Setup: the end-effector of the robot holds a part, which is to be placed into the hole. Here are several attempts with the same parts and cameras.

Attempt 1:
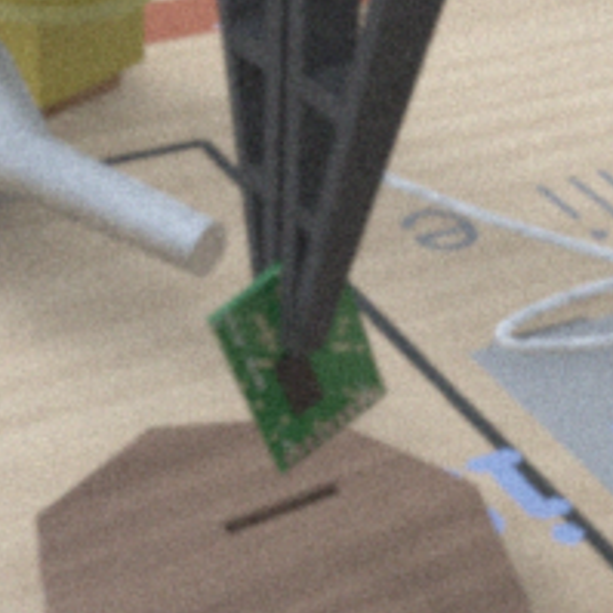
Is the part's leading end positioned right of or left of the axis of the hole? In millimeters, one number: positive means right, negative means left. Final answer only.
6.4
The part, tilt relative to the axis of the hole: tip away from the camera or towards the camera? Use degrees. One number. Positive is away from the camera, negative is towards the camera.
16
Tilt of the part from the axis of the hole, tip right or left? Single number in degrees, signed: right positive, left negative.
19
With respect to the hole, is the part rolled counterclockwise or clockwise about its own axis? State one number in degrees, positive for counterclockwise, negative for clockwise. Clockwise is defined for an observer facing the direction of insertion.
0
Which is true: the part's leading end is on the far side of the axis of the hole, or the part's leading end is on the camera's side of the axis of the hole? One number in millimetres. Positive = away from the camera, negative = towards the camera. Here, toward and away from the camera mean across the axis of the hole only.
5.6
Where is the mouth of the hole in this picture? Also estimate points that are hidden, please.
(283, 507)

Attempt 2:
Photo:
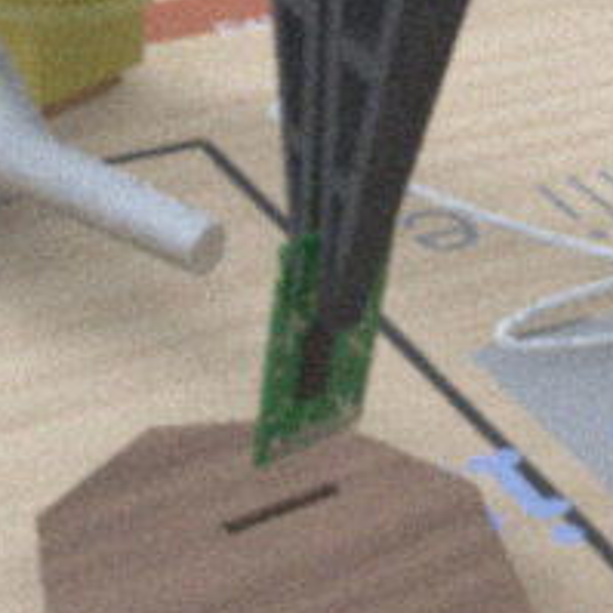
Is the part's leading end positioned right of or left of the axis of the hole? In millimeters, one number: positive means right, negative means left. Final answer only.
2.6
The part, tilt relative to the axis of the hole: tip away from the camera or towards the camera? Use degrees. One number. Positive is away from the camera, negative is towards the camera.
-1
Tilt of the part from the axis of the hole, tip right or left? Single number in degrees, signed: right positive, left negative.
-2
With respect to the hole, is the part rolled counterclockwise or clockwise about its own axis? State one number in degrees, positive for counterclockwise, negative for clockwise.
8
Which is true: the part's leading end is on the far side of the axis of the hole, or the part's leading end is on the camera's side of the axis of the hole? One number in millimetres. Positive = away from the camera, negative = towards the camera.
-4.2
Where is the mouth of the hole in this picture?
(283, 507)

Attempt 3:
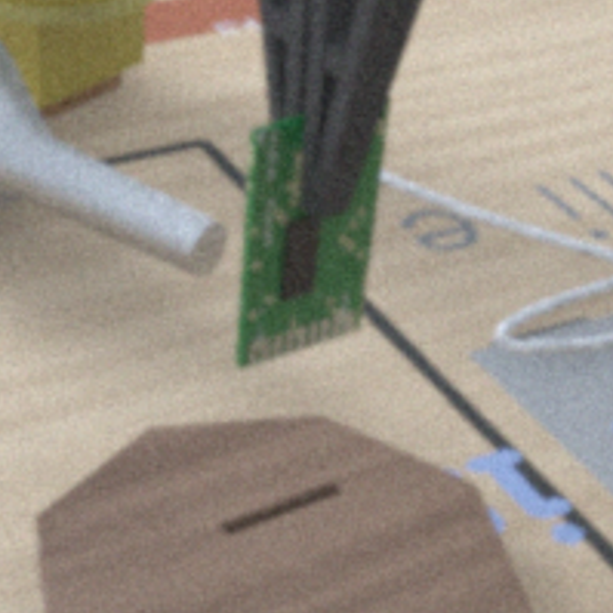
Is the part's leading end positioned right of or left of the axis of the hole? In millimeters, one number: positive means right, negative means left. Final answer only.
-0.1
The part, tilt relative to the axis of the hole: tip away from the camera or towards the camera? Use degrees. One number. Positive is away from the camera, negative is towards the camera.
0
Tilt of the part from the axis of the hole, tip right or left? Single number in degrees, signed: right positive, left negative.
0
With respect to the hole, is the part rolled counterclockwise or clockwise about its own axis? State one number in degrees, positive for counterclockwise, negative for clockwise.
0
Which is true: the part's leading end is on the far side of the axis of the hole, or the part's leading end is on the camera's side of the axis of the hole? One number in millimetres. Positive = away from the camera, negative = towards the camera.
-0.1
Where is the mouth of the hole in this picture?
(283, 507)

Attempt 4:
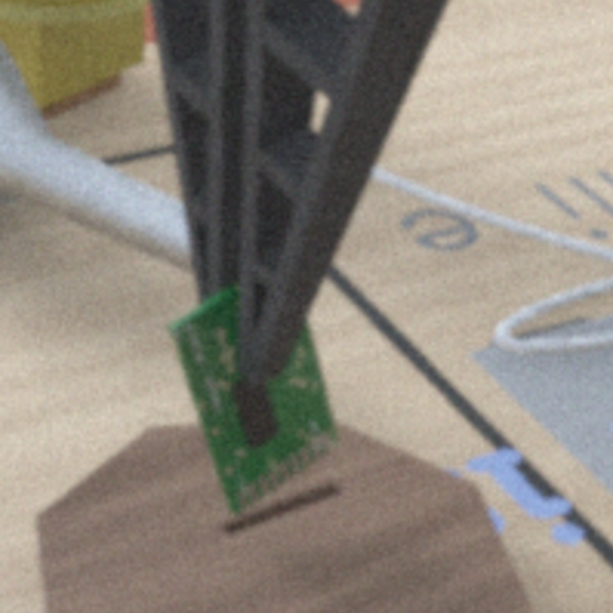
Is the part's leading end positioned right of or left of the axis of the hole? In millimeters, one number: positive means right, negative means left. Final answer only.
0.0
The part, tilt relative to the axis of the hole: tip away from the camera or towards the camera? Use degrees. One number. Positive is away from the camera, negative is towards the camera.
4
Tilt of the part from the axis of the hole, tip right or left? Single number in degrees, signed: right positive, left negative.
17
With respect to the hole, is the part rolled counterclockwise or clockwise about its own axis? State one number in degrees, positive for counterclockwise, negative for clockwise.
3
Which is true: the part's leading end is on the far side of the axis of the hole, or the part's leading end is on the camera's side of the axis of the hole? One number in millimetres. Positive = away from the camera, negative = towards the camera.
0.0
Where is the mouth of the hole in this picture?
(283, 507)

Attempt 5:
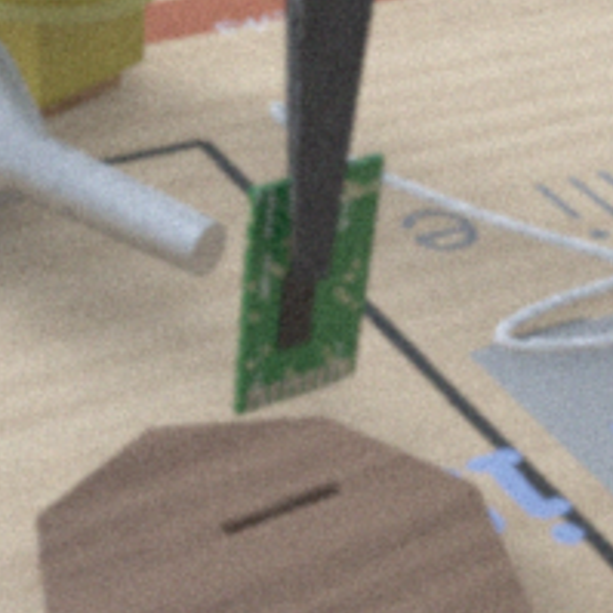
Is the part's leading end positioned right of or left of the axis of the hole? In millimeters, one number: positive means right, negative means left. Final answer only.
0.0
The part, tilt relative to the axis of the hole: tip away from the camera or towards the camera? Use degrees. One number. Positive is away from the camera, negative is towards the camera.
0
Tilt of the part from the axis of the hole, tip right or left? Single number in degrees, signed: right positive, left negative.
0
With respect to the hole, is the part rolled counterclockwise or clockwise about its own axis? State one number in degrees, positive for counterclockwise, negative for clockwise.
0
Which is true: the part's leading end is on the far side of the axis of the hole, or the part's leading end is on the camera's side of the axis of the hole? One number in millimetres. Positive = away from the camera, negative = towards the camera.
0.0
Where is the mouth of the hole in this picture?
(283, 507)

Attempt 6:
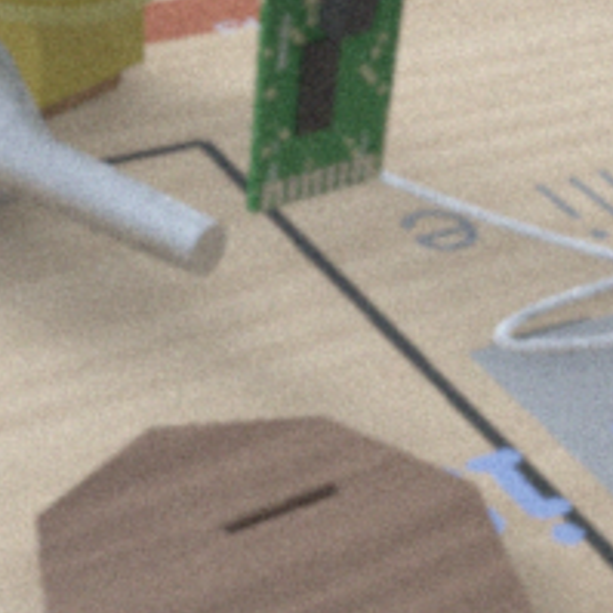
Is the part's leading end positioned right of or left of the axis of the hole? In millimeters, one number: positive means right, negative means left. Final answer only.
0.0
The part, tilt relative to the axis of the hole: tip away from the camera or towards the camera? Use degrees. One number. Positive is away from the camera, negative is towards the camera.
0
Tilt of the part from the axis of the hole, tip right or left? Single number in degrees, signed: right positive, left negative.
0
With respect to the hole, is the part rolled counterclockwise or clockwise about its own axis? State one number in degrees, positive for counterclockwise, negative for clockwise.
0
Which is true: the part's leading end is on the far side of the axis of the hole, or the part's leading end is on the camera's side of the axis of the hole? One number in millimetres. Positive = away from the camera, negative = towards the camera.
0.0
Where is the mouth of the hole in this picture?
(283, 507)

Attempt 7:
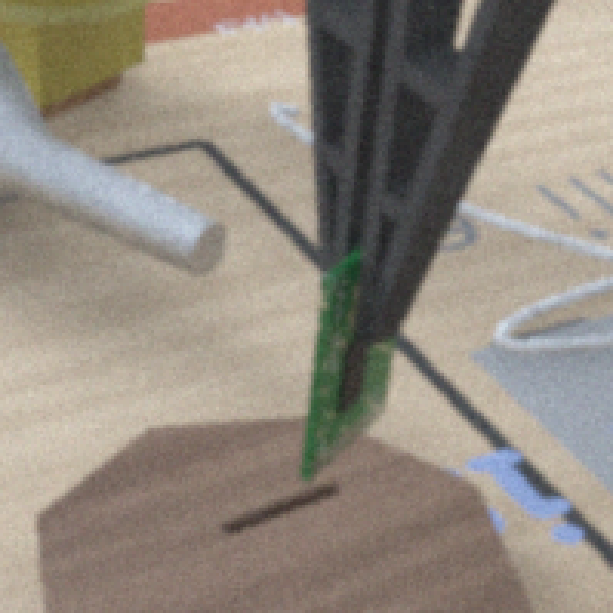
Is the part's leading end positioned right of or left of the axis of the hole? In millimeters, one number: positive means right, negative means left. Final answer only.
8.0
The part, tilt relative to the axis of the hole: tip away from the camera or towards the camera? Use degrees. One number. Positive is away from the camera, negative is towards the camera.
3
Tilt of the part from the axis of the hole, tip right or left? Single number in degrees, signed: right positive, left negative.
0
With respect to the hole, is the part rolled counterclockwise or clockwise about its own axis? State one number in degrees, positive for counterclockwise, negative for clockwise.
21
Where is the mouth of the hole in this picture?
(283, 507)

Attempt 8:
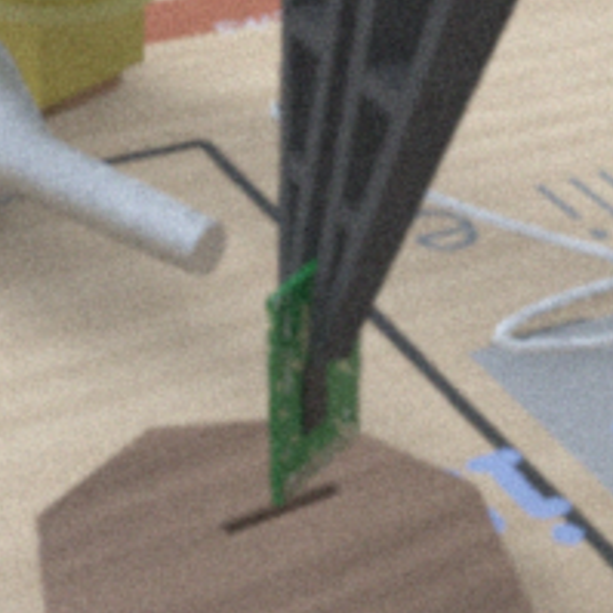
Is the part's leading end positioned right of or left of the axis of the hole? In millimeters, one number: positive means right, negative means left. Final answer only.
4.4
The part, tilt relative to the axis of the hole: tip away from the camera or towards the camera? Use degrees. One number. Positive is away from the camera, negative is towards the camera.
1
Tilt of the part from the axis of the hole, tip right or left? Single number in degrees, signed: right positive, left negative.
5
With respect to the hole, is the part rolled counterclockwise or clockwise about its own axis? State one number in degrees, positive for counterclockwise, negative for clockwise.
20
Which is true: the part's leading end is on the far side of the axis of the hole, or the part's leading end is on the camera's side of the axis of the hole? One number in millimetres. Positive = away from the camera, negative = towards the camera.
-2.5
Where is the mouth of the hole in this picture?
(283, 507)
